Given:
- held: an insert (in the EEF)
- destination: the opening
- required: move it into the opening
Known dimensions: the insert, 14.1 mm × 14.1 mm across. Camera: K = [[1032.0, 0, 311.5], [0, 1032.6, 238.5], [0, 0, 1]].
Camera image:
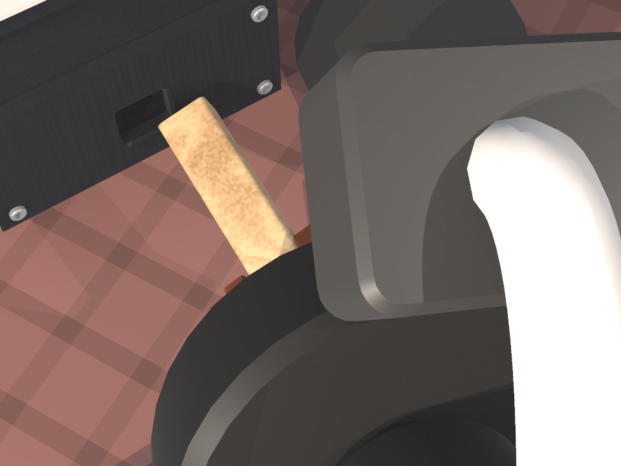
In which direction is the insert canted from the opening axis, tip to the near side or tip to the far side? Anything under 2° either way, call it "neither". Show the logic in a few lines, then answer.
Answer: If it were straight, the insert would be seen about 57° from end-on
It's seen about 68° from end-on
Its back end leans 68 - 57 = 11° to the far side, so its tip points to the near side
=> Near side
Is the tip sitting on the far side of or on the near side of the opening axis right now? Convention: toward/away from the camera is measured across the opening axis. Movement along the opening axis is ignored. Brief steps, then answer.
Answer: Tip at (187, 118), opening at (145, 118)
Gap along the axis ≈ 4.4 mm
Pushed straight in, it lands at (179, 106)
Its miss has a component of 9.0 px to the far side
Scale that way ≈ 2.19 px/mm
Offset = 9.0 / 2.19 = 4.1 mm
=> Far side
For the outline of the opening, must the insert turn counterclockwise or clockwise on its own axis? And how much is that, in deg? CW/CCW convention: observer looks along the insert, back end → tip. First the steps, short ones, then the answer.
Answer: Across its tip, its midline runs from (164, 133) to (209, 103)
Matched to the opening, that would run from (163, 130) to (210, 106)
So it's rolled about 18° counterclockwise
=> 18° clockwise
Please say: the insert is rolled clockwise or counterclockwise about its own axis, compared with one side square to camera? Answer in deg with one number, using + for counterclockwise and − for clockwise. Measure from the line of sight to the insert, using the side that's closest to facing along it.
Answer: 5
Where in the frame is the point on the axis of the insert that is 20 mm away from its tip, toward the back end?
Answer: (226, 180)
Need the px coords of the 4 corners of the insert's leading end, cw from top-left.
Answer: (156, 125), (202, 95), (216, 110), (172, 140)
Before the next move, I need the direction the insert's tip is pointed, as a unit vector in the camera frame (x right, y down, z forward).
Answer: [-0.52, -0.82, 0.22]
